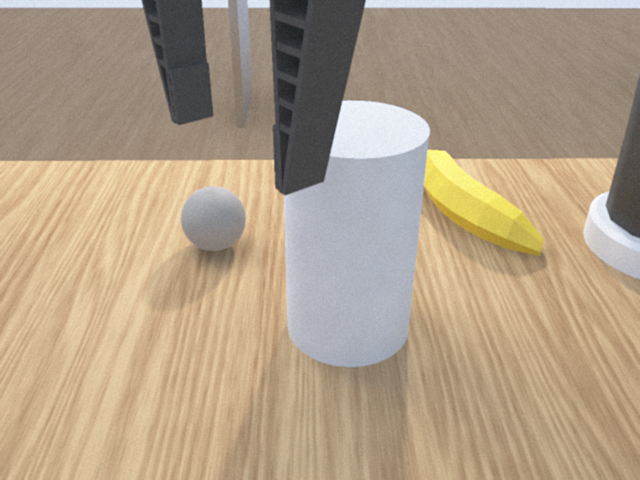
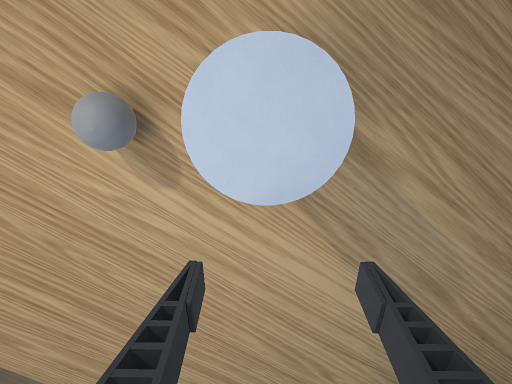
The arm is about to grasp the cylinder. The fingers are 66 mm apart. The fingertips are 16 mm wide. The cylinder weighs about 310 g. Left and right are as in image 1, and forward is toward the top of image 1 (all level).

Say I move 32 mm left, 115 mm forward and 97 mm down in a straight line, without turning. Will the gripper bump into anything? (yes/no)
yes
